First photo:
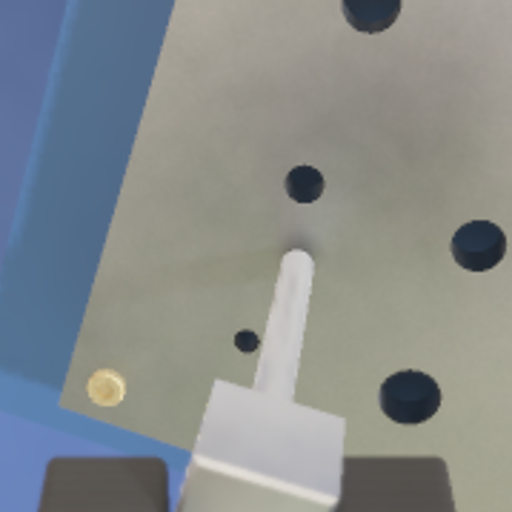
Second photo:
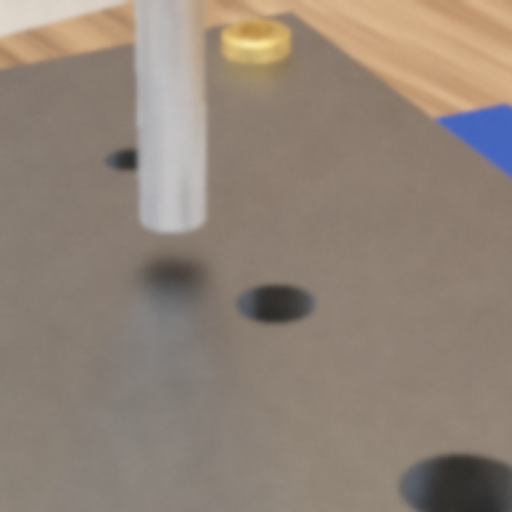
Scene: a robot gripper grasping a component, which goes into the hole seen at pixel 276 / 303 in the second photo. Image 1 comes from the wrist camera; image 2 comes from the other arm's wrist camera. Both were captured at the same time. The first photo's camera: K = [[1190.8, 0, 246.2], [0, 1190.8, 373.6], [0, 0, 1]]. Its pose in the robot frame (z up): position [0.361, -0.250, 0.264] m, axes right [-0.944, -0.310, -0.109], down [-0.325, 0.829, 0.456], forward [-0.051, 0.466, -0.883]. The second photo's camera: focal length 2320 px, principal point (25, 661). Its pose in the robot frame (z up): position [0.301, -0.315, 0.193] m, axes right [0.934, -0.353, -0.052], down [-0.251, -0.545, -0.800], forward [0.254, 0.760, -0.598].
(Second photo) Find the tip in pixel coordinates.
(173, 217)

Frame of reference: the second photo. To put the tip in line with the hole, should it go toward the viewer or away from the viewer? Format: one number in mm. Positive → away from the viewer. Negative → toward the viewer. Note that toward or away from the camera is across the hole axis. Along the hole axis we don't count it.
-7.4

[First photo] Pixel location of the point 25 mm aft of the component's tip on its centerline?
(279, 356)

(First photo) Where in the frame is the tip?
(297, 265)

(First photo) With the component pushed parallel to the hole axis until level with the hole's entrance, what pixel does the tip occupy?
(298, 259)

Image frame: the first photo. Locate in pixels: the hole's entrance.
(304, 184)

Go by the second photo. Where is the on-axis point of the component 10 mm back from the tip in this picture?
(170, 61)

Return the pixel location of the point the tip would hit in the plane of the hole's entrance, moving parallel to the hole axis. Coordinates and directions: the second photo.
(173, 247)

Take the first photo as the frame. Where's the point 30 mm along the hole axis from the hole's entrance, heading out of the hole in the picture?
(283, 282)
